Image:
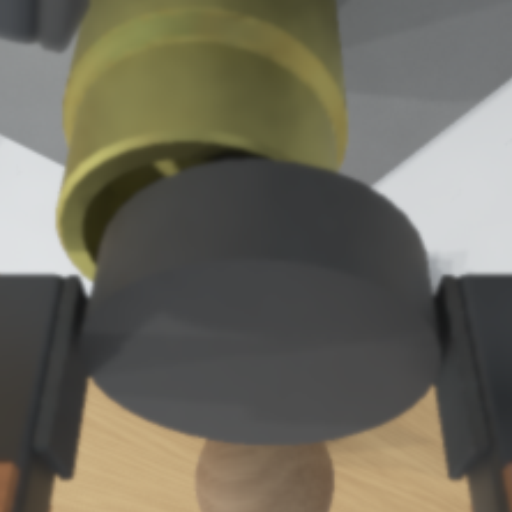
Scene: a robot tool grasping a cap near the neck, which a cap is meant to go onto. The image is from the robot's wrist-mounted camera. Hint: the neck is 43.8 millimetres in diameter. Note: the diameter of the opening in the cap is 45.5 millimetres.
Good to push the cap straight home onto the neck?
No. Tilt the cap's back end 2.3° to the right, pivoting on its leading end. Shift the cap 9.8 mm to the left and 2.8 mm nearer to the camera. Then push it straight on.
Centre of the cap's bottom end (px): (263, 284)
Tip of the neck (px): (200, 248)
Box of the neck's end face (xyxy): [60, 140, 336, 322]
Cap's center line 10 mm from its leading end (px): (260, 337)
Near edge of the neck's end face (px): (196, 140)
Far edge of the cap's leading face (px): (255, 365)
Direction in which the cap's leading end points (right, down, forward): [0.04, -0.85, 0.53]
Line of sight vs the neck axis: 50.5°
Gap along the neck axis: 4.4 mm
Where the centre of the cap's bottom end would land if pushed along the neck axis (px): (263, 261)
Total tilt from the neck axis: 2.7°
